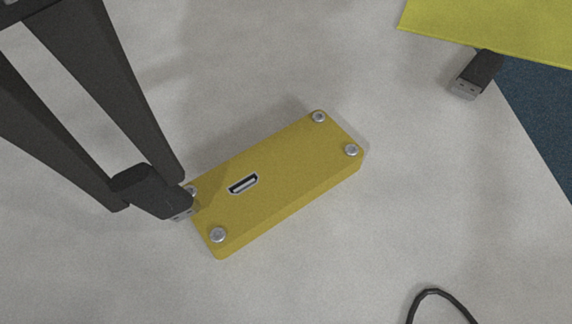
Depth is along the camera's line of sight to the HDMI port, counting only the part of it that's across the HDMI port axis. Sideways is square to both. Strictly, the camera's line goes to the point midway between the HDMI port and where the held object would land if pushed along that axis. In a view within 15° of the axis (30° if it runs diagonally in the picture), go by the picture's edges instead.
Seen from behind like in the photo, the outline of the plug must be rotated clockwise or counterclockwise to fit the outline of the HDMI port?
counterclockwise

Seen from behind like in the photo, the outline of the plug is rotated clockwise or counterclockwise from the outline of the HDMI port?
clockwise

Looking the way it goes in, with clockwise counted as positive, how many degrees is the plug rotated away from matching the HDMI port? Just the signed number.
+16

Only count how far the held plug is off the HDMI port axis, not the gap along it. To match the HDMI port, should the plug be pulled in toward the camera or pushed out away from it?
Pushed out

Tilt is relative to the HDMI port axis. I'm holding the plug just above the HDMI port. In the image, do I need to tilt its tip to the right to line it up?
No

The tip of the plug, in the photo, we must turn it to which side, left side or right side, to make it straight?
left

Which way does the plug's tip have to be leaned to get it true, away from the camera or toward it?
Toward

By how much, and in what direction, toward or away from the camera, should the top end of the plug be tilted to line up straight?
2° away from the camera

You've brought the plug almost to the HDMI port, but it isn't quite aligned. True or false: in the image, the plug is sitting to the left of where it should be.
True

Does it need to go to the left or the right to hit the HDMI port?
right
